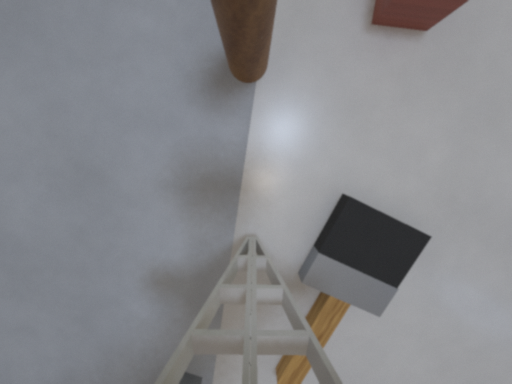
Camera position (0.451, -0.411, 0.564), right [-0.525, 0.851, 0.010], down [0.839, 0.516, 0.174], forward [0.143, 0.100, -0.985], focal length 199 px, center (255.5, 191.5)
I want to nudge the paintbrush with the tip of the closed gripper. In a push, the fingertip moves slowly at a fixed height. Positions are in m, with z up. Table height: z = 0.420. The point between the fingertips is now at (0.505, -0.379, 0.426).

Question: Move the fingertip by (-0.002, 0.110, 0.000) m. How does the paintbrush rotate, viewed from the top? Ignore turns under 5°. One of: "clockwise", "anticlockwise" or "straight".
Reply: anticlockwise

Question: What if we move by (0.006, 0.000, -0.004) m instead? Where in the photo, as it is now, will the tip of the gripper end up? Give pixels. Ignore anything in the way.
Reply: (248, 246)
